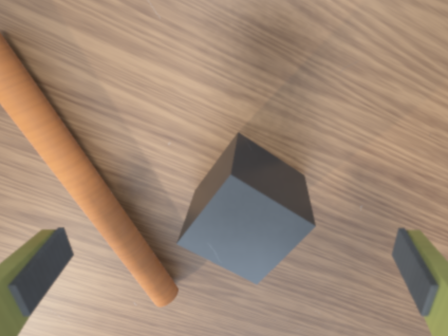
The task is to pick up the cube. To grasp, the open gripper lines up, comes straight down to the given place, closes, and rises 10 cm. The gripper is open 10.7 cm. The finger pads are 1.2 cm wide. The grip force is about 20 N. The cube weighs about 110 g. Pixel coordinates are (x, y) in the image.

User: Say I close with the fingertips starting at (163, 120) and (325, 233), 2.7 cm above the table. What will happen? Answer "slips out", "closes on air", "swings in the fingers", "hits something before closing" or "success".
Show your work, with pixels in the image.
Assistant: Way in: clear.
The fingers overlap it by 2.2 cm from their tips.
Width at the pads: 4.9 cm
Once gripped, the pads press on it head-on.
Weight: about 110 g
Center of mass: (247, 205), 1.5 cm horizontally from the middle of where it's gripped
The pads can hold that.
Answer: success
